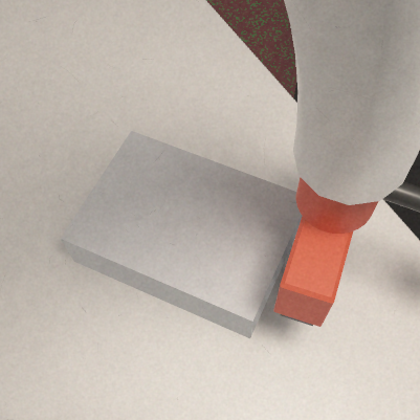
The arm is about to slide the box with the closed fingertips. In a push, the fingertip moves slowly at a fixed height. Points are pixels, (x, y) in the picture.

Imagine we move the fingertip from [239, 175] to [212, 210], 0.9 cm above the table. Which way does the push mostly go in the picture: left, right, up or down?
down

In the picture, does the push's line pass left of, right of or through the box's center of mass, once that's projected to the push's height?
Through it

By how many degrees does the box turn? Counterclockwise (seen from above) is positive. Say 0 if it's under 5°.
0
